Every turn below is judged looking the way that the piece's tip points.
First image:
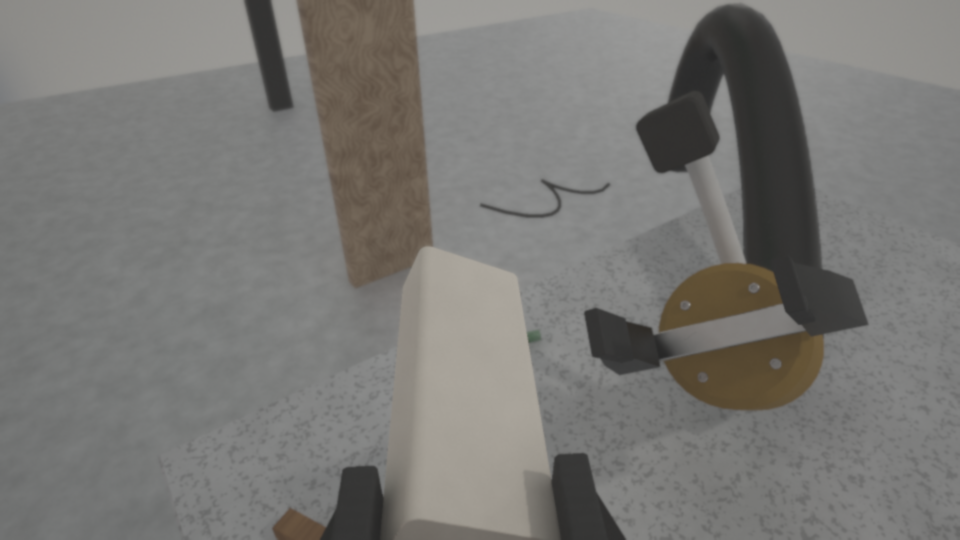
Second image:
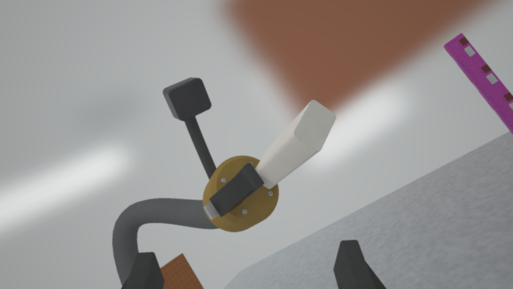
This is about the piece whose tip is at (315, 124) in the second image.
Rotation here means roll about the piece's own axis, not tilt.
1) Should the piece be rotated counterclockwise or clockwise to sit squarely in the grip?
counterclockwise
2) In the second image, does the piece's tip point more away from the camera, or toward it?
toward
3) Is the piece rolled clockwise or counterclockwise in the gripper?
clockwise
